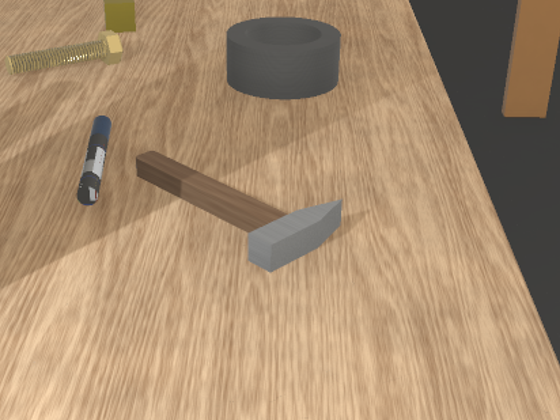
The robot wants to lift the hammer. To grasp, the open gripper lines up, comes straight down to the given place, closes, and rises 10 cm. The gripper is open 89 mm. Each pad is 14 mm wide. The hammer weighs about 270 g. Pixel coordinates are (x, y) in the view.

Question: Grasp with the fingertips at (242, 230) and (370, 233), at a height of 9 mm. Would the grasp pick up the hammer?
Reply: Yes.
